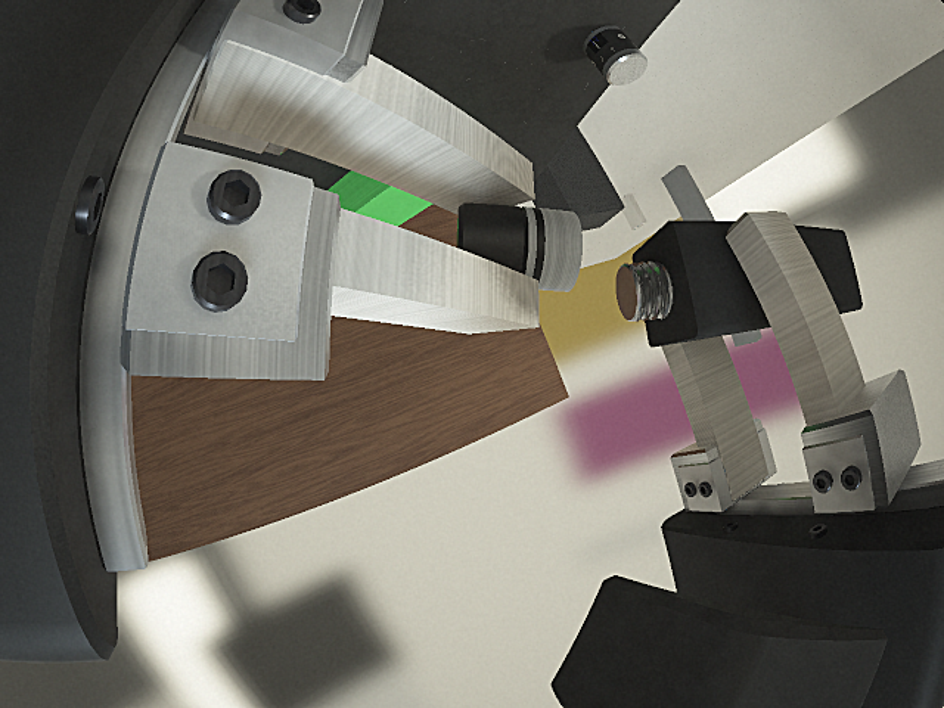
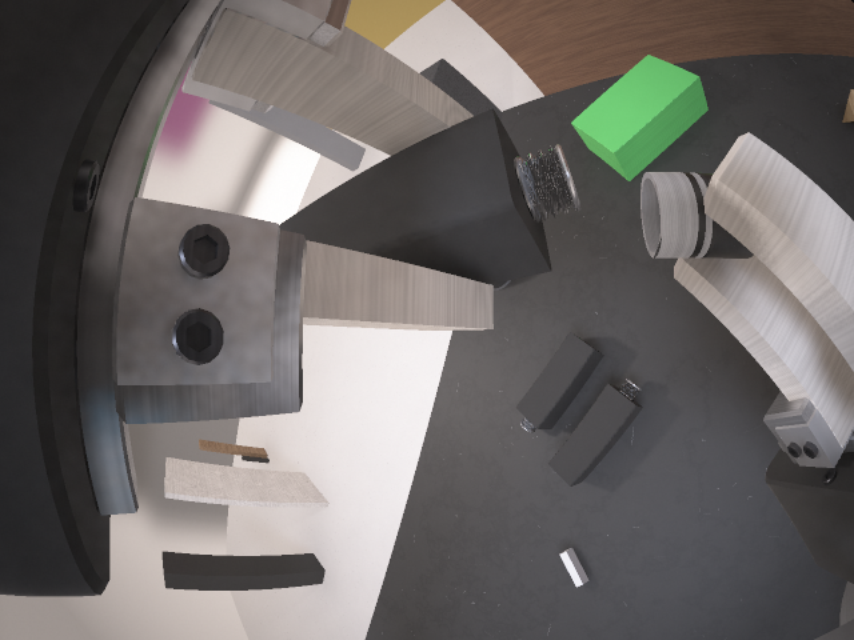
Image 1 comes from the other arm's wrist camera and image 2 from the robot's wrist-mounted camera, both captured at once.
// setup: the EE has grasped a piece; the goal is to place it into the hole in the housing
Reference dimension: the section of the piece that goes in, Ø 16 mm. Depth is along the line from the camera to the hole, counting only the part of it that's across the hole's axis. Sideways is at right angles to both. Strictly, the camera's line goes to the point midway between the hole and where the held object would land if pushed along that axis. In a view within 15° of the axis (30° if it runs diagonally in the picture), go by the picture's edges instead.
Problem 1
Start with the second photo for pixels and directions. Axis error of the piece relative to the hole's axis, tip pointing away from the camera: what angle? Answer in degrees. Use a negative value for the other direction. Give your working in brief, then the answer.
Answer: If it were straight, the piece would be seen about 88° from end-on
It's seen about 90° from end-on
Its tail end leans 90 - 88 = 2° away from the camera, so its tip points towards the camera
Final answer: -2

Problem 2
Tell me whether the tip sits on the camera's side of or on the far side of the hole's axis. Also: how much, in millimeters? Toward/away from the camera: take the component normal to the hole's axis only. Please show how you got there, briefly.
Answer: The second photo: tip at [571, 176], hole at [650, 215]
The first photo: tip at [625, 293], hole at [568, 251]
Let g be the gap along the axis, d the offset away from the second photo's camera, and s the offset downward in the second photo
s ≈ -9.2 mm
In the second photo it looks 16.5 mm out along the axis: 0.97 g + 0.25 d + 0.01 s = 16.5
In the first photo it looks 16.2 mm out along the axis: 0.95 g - 0.27 d + 0.16 s = 16.2
Solving: g = 17.8 mm, d = -2.8 mm
Final answer: camera's side, 2.8 mm

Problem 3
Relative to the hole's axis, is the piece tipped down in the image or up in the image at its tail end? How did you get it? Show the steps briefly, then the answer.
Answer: Tip at [571, 176]
50 mm back along its center line: [386, 238]
If it were straight, that would be at [373, 206]
The difference has a component of 34.8 px down in the image
At about 3.68 px/mm, that's 34.8 / 3.68 = 9.5 mm
Its tail end leans asin(9.5 / 50) = 11° that way, so its tip points up in the image
Final answer: down

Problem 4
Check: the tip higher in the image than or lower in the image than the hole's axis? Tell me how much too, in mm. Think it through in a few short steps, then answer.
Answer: Tip at [571, 176], hole at [650, 215]
Gap along the axis ≈ 17.9 mm
Pushed straight in, it lands at [649, 173]
Its miss has a component of 41.3 px up in the image
Scale that way ≈ 4.49 px/mm
Offset = 41.3 / 4.49 = 9.2 mm
Final answer: higher, 9.2 mm
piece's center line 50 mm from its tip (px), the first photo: [761, 281]
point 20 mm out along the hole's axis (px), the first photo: [640, 260]
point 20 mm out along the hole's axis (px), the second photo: [567, 217]
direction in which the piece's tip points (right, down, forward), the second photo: [0.84, -0.18, -0.51]
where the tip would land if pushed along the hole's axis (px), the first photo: [562, 287]

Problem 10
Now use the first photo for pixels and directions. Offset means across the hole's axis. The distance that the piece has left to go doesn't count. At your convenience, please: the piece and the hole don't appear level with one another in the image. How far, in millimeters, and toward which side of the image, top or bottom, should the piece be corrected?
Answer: Toward the top, 9.1 mm

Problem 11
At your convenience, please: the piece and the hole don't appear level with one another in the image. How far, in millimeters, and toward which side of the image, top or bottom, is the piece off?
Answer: Toward the bottom, 9.1 mm
